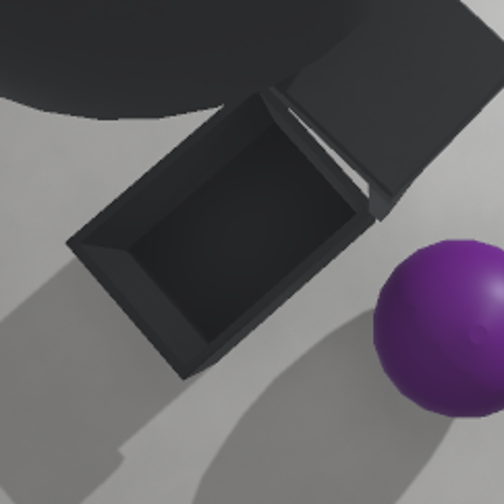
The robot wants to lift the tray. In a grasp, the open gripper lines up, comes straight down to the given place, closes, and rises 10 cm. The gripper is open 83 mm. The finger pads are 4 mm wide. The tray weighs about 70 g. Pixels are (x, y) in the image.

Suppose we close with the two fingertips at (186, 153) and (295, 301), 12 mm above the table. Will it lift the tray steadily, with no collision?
Yes
